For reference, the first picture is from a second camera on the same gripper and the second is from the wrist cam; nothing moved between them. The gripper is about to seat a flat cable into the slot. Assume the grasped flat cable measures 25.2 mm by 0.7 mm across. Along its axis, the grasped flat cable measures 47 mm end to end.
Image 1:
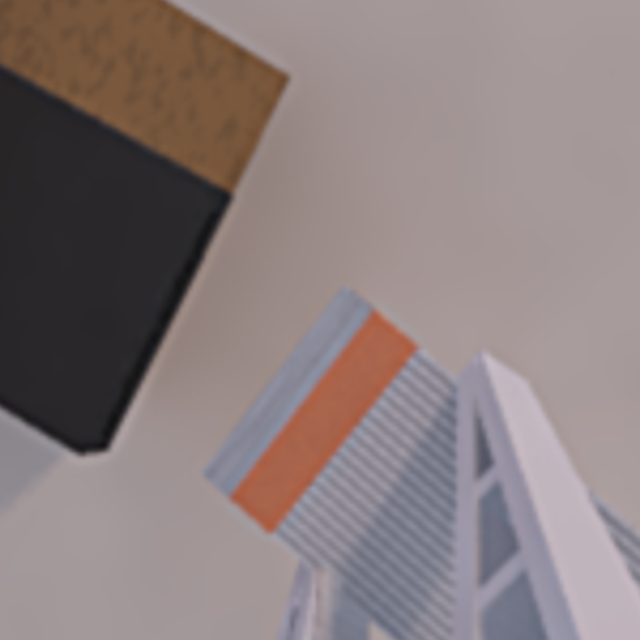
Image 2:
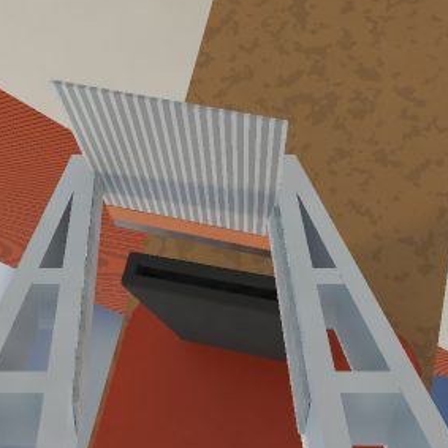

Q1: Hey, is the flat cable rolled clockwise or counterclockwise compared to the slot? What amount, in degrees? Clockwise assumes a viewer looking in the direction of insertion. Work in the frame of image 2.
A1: 1.0° counterclockwise
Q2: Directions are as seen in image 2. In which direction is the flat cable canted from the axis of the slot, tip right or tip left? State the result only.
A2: left
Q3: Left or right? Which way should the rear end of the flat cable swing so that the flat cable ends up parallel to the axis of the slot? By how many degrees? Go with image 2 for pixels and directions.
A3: 10.0° left
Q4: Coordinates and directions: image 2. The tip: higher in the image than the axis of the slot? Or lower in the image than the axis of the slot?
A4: higher
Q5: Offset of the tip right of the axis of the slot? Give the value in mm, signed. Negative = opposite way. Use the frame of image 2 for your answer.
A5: 0.5
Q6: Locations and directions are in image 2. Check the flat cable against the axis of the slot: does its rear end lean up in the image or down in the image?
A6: down
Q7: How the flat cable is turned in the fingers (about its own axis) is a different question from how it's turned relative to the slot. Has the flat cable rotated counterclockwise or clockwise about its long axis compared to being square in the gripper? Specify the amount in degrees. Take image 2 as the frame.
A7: 13.7° clockwise
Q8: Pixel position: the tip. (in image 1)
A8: (271, 380)
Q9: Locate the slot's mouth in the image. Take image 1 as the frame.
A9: (159, 326)
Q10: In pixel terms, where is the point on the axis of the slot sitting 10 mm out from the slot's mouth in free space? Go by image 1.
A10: (240, 373)
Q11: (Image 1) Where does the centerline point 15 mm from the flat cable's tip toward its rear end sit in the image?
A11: (380, 474)
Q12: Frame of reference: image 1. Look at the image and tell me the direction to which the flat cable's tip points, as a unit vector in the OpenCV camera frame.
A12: [-0.76, -0.64, 0.12]
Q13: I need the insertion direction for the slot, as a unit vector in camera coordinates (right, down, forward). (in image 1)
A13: [-0.85, -0.50, 0.15]
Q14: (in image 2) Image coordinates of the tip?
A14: (192, 239)
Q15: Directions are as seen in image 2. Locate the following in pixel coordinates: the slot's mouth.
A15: (207, 282)
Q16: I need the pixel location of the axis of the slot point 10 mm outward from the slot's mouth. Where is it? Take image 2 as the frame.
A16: (193, 264)
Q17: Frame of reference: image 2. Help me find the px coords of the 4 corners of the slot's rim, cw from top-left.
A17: (137, 264), (284, 291), (282, 301), (134, 273)
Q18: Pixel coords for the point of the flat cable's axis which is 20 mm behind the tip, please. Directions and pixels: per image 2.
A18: (184, 195)
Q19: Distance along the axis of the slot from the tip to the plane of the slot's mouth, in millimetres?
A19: 12.3 mm
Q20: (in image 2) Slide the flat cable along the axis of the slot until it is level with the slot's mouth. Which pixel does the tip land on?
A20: (209, 263)
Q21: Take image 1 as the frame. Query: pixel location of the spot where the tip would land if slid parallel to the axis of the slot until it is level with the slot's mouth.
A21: (173, 323)
